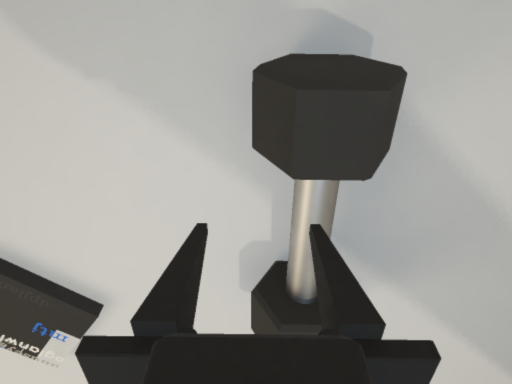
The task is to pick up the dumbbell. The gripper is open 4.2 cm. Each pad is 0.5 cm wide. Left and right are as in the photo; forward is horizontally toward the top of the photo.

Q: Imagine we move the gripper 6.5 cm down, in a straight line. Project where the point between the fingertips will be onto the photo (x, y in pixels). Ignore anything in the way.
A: [259, 158]

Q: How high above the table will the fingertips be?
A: 1.5 cm

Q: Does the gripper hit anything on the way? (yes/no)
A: yes

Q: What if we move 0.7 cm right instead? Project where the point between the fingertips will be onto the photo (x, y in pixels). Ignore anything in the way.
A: [274, 228]

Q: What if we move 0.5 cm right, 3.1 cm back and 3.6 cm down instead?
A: [267, 232]

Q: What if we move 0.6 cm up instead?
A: [258, 236]

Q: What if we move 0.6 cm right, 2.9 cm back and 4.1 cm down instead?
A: [269, 223]

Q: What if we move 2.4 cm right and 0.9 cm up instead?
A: [320, 241]

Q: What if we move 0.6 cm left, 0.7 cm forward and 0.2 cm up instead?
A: [242, 216]

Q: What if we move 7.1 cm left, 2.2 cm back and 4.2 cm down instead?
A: [129, 212]
